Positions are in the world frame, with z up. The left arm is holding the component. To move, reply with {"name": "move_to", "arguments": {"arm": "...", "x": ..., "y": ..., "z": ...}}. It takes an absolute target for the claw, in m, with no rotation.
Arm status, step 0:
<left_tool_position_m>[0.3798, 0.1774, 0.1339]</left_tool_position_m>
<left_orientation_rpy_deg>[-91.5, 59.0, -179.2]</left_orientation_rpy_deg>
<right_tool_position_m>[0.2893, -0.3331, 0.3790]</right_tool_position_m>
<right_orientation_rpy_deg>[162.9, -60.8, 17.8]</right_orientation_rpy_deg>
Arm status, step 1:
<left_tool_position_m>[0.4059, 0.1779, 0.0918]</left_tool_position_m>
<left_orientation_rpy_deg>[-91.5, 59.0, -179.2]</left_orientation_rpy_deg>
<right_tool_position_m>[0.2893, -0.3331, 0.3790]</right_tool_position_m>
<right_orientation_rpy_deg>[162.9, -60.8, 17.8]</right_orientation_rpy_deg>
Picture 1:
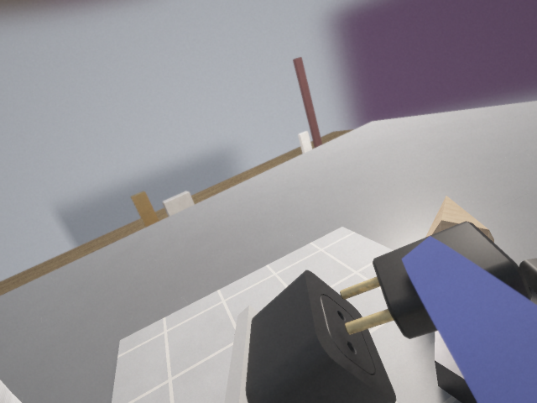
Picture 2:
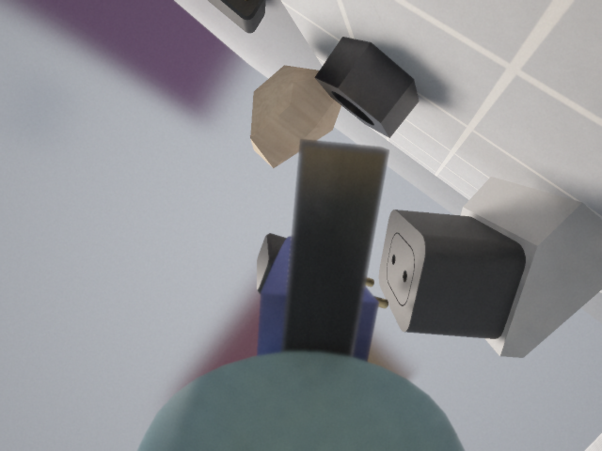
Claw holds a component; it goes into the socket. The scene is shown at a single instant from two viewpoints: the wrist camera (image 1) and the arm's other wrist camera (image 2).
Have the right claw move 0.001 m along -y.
{"name": "move_to", "arguments": {"arm": "right", "x": 0.2893, "y": -0.3341, "z": 0.3790}}
